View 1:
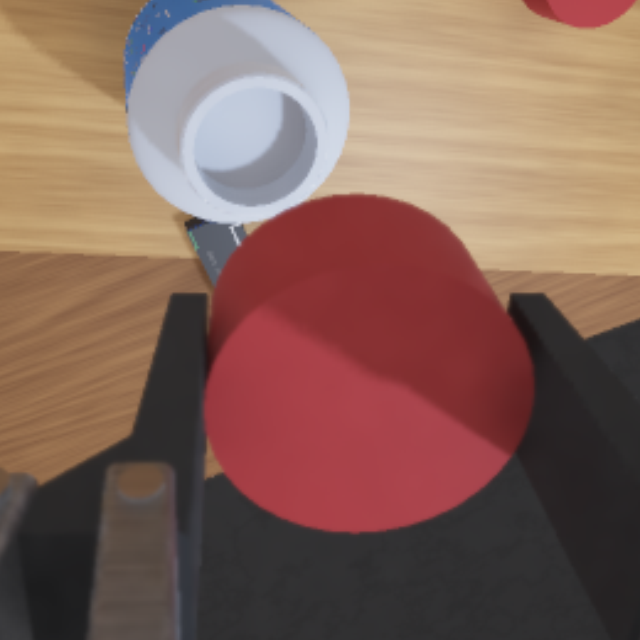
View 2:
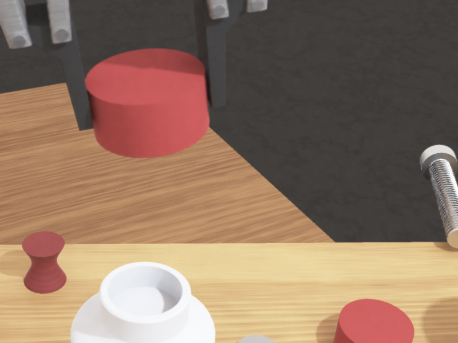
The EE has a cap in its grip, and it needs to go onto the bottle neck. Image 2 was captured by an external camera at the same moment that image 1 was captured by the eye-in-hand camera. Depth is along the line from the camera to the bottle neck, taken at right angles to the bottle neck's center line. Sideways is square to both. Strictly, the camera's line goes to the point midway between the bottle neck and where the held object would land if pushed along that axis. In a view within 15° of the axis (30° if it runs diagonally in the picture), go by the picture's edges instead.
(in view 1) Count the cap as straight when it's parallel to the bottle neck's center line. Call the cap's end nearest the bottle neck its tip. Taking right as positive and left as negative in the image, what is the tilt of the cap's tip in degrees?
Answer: 7.7°

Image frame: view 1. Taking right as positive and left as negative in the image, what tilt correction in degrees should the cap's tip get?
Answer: -7.7°

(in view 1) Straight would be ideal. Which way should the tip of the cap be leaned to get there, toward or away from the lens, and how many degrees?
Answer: Toward the lens, 4.0°

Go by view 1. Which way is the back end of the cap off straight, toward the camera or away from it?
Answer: Toward the camera, by 4.0°.

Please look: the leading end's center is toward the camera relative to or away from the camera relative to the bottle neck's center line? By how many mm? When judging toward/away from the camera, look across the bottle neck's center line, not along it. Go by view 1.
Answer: 0.0 mm
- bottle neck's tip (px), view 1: [256, 148]
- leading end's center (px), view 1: [346, 318]
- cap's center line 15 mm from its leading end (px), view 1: [360, 371]
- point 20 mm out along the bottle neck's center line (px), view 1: [269, 174]
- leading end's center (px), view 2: [152, 126]
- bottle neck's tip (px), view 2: [145, 289]
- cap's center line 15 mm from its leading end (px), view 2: [147, 94]
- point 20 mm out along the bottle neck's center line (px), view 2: [146, 257]
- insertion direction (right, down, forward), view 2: [-0.09, 0.84, 0.54]
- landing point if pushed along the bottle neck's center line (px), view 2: [145, 289]
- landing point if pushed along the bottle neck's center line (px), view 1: [256, 149]

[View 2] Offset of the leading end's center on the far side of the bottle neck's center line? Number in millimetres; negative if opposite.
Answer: 0.0
